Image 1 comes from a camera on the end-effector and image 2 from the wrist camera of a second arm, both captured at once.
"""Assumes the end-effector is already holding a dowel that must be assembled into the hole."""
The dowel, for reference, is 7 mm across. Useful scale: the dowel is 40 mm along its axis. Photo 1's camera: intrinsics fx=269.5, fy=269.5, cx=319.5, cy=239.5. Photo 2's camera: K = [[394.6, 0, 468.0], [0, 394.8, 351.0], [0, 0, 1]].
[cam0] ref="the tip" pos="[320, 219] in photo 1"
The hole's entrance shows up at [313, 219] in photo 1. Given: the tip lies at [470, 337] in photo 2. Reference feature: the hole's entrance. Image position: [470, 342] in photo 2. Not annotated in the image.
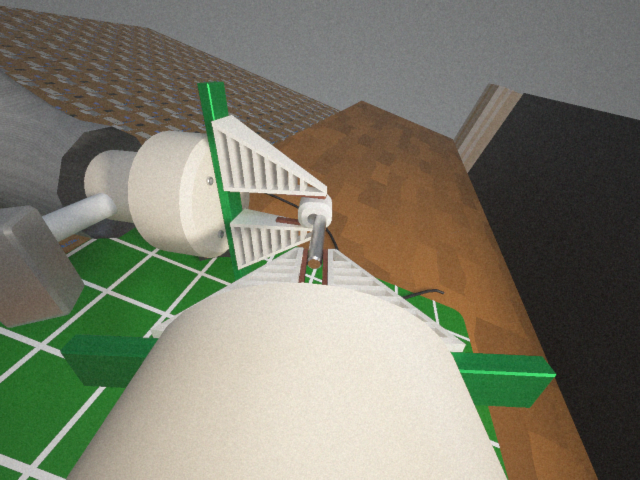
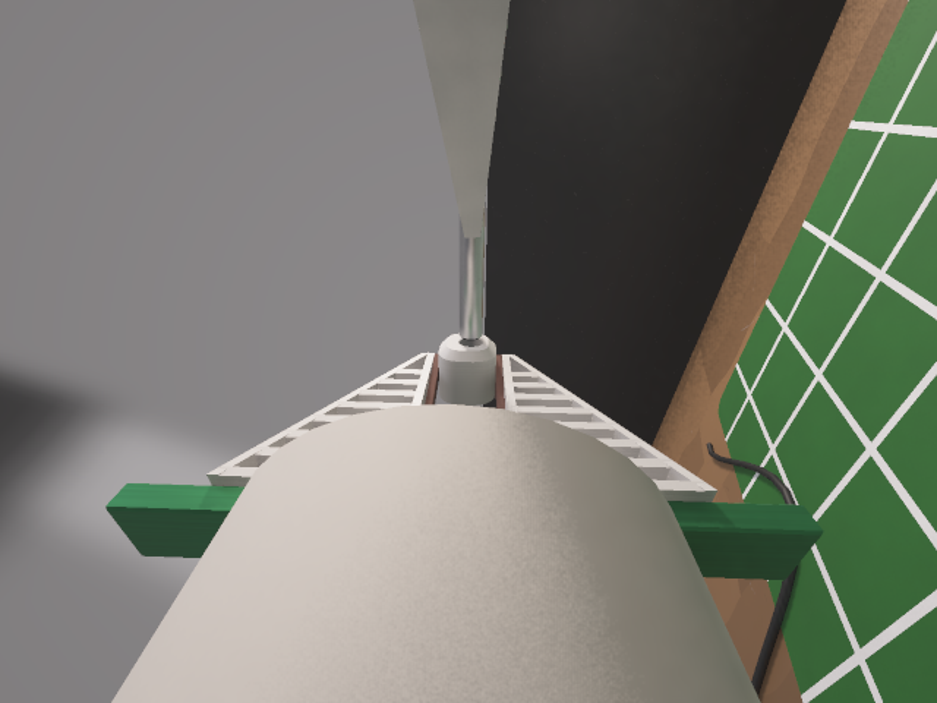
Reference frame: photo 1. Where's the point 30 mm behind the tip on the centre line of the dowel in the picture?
[316, 251]
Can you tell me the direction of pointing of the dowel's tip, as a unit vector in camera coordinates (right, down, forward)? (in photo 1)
[0.07, -0.55, 0.83]
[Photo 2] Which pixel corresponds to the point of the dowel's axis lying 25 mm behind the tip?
[471, 253]
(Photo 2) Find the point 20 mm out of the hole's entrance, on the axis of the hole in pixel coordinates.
[471, 274]
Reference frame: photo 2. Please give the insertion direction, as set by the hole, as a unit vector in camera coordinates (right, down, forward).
[-0.01, 0.93, 0.38]
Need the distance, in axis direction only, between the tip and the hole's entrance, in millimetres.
0.2 mm
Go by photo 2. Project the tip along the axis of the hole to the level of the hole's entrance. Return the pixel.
[470, 337]
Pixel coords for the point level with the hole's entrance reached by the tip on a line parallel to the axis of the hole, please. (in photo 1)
[320, 219]
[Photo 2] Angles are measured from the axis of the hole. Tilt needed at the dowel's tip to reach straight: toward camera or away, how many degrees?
Toward, 2°
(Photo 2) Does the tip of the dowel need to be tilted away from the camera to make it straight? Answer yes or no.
no
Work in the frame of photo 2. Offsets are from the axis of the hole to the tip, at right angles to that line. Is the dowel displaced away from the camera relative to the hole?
Yes
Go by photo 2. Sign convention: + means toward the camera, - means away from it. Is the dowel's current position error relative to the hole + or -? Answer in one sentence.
The error is -.
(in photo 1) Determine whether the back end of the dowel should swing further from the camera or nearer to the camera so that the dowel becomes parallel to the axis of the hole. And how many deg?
0 deg
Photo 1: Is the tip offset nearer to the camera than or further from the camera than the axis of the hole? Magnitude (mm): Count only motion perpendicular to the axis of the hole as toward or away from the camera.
Nearer, 0.3 mm
